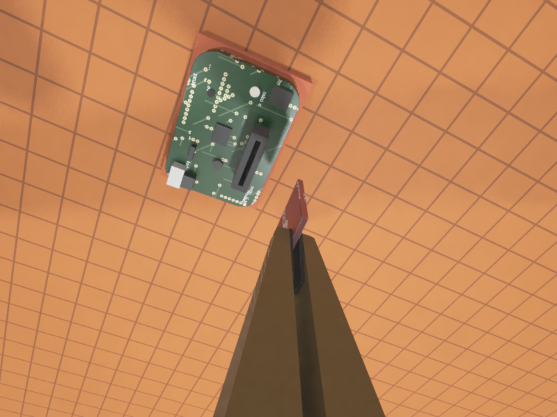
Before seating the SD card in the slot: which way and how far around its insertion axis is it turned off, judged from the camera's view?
counterclockwise 2°
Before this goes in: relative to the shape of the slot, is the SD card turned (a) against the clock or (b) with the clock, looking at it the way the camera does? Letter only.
a
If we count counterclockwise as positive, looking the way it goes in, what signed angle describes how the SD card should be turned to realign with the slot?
-2°
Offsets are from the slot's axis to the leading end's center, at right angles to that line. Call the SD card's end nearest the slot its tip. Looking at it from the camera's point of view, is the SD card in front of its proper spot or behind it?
behind
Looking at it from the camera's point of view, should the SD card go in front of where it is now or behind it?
front
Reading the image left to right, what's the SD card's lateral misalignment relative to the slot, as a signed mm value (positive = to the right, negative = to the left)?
+19 mm
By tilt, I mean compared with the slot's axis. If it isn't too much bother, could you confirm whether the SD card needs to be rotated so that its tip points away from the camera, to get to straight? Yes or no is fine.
No
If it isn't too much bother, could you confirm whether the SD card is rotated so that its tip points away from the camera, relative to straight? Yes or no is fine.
Yes
